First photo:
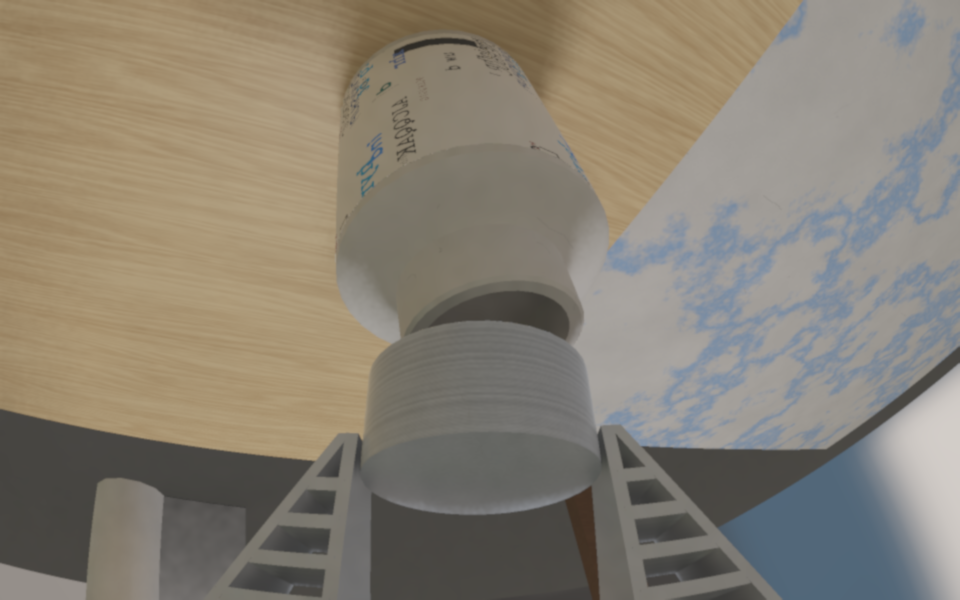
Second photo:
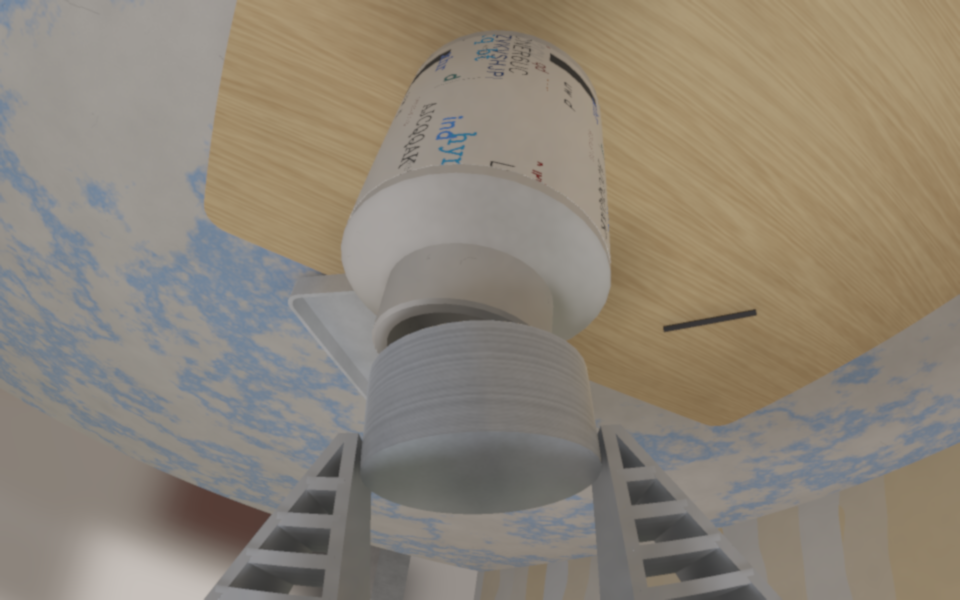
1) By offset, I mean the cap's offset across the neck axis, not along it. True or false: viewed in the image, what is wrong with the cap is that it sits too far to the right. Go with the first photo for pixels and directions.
False

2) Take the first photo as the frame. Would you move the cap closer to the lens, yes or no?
Yes

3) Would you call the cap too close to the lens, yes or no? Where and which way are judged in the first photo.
No

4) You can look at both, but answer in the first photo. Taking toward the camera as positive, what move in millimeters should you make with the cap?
2 mm

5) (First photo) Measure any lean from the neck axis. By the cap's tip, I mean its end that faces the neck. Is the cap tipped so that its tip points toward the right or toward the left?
Its tip points toward the right.
